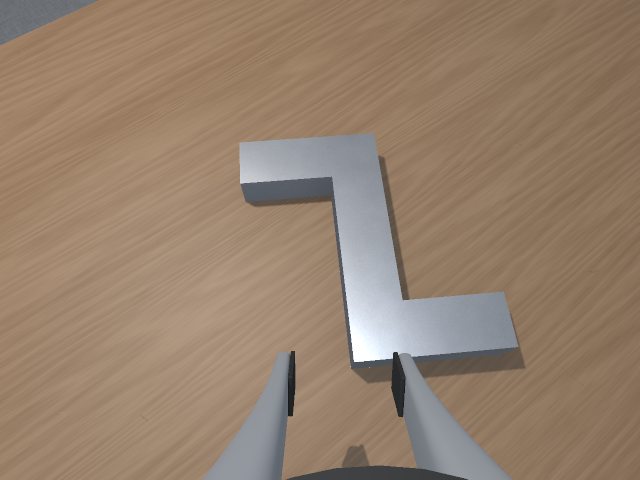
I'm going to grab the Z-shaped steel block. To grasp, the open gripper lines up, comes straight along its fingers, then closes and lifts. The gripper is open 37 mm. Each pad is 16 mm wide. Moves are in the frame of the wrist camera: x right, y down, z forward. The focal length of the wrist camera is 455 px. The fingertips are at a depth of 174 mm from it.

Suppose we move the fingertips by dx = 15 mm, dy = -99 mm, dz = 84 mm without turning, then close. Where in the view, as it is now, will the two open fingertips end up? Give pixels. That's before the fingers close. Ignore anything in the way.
(330, 152) and (395, 153)

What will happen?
The fingers miss it, and close on air.

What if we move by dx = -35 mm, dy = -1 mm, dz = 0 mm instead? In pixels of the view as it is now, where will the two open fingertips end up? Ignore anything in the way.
(204, 367) and (301, 368)

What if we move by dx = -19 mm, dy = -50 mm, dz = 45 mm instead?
(259, 238) and (336, 238)

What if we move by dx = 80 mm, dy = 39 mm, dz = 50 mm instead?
(463, 420) and (539, 421)
